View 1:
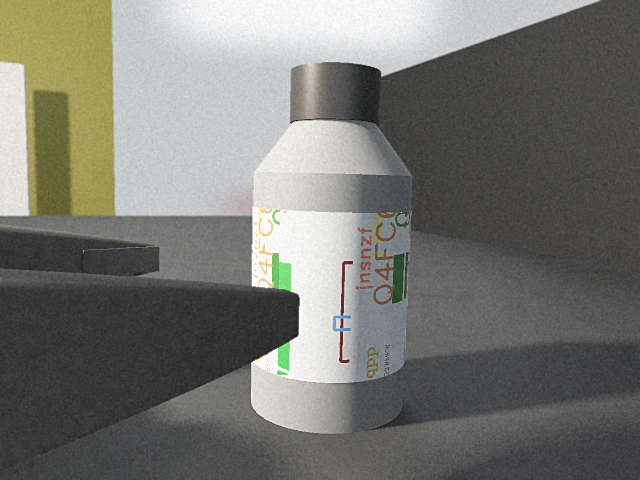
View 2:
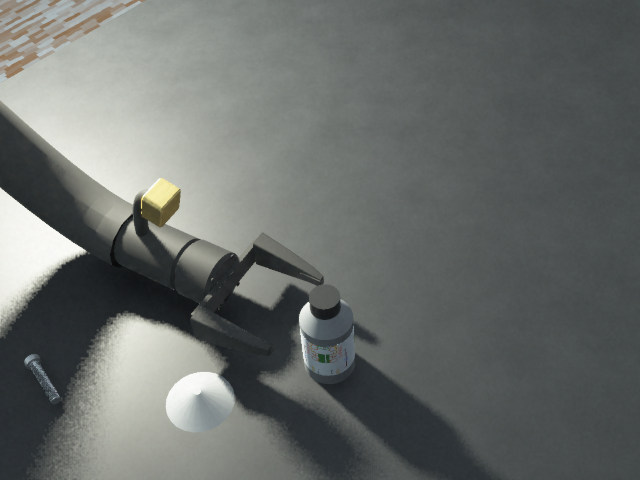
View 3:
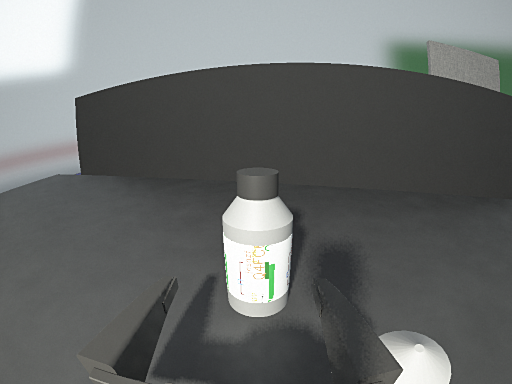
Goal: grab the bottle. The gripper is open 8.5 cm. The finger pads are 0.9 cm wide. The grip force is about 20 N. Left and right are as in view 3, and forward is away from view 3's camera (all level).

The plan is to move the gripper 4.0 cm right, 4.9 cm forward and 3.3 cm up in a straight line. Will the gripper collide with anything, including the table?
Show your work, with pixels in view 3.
Path of the gripper's tip: (243, 285) to (298, 207)
Height above the table: 4.2 cm to 7.6 cm
After 4.9 cm, a finger hits the bottle at (222, 223).
Answer: Yes
